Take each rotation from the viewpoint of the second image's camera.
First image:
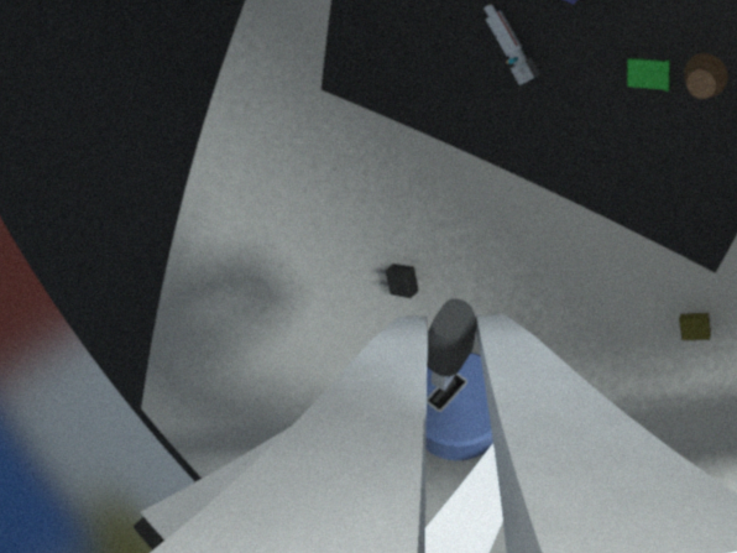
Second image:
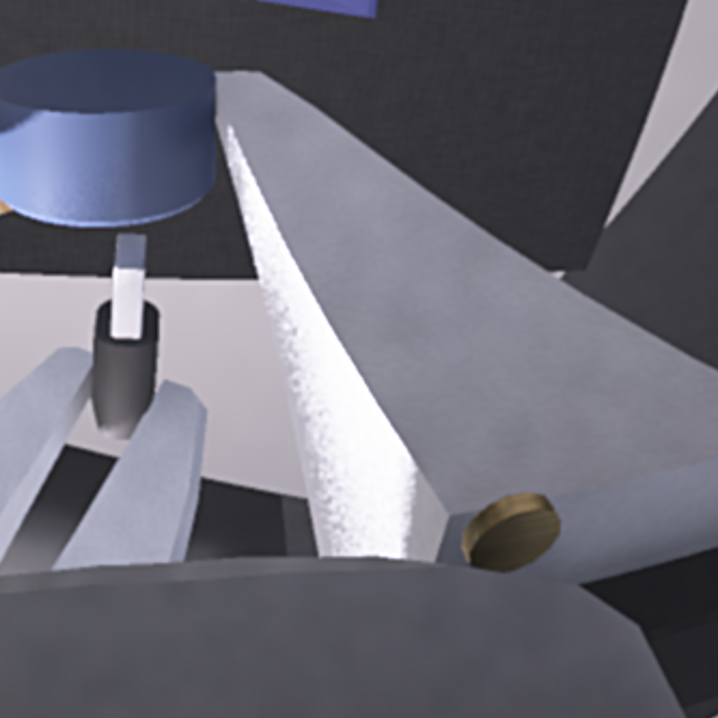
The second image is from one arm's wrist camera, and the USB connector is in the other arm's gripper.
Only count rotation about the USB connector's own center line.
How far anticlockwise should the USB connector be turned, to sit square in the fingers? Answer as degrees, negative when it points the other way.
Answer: -31

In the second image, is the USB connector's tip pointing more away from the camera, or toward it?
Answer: toward

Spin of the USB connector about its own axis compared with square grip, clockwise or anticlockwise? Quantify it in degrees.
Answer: 31° anticlockwise
